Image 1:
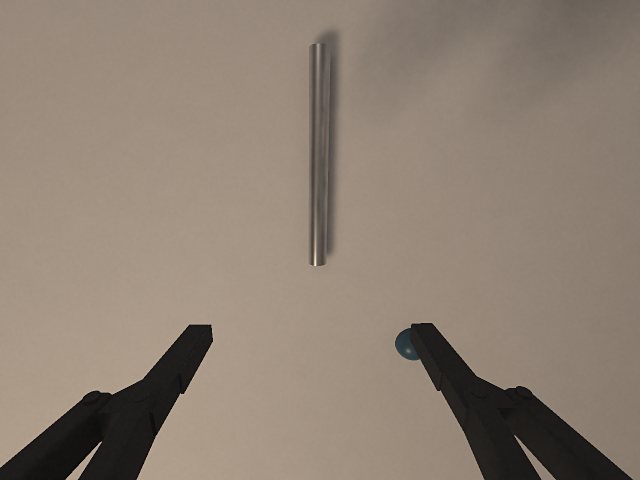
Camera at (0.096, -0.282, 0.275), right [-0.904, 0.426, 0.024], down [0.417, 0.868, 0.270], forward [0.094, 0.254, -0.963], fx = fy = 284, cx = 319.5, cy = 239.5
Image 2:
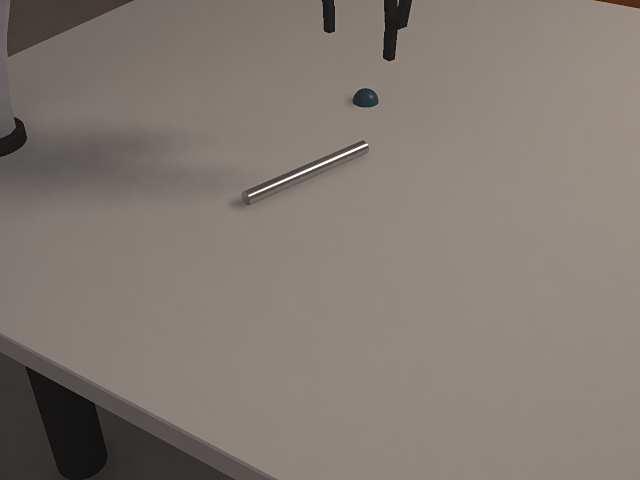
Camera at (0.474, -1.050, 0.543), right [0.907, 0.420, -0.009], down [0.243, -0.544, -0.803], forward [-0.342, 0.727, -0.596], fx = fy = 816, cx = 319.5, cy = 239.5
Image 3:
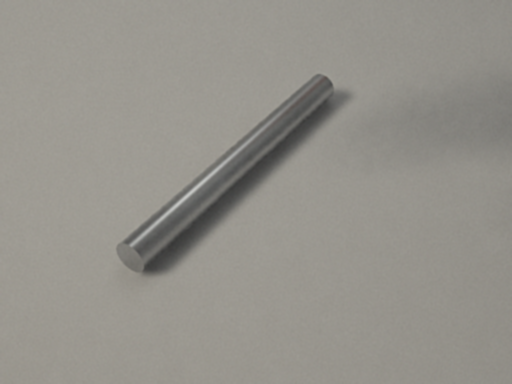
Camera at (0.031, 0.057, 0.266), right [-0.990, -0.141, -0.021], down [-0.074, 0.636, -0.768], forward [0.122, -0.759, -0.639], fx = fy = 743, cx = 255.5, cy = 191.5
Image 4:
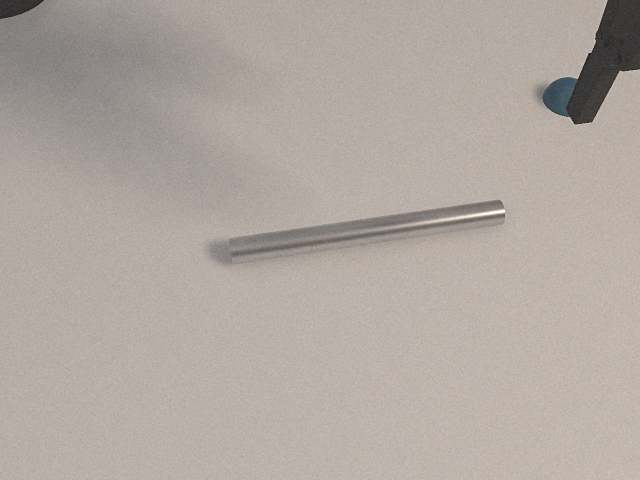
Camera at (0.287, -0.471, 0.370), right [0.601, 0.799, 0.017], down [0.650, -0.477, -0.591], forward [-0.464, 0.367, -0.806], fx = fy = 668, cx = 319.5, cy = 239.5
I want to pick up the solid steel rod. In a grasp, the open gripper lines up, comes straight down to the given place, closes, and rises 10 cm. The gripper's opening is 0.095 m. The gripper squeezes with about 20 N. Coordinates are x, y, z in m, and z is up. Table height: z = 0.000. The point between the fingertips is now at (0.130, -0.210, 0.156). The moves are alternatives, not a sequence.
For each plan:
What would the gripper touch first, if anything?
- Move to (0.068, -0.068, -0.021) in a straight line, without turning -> The table
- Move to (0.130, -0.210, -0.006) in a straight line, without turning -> The table
